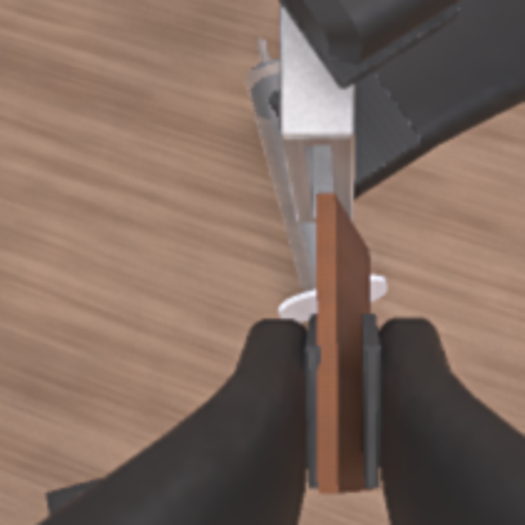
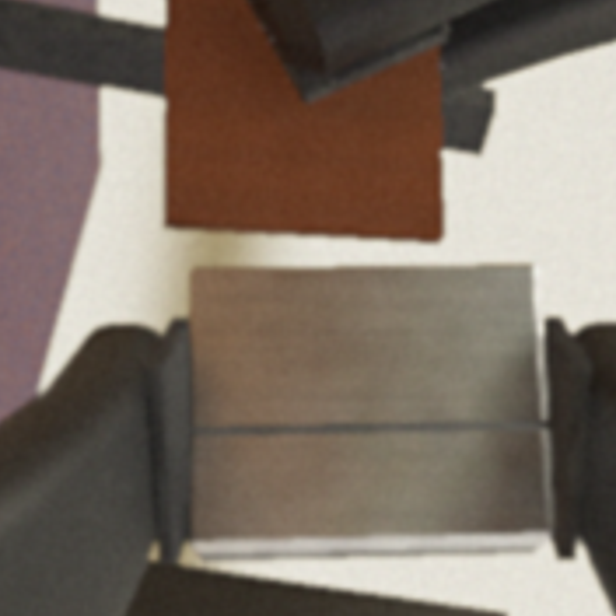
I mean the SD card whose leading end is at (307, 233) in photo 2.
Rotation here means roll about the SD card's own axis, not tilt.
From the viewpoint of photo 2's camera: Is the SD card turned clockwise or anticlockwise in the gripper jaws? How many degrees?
Clockwise, 10 degrees
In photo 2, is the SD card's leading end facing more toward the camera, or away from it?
Toward
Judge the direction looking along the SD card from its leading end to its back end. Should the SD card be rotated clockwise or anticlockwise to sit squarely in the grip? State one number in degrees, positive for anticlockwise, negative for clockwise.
10
